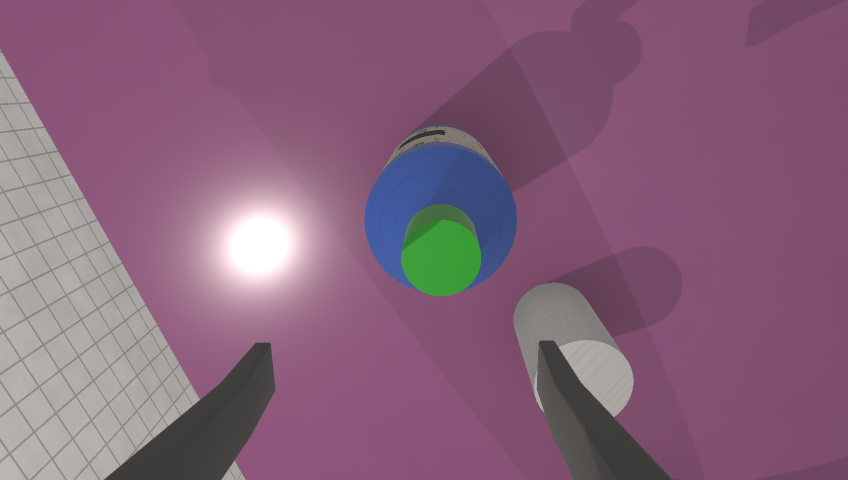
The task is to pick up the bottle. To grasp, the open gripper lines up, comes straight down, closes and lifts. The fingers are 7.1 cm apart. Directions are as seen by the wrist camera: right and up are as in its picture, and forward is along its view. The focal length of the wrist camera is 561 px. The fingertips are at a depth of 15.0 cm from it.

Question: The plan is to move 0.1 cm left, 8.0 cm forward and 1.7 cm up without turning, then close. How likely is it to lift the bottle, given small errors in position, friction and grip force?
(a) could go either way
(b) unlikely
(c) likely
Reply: b
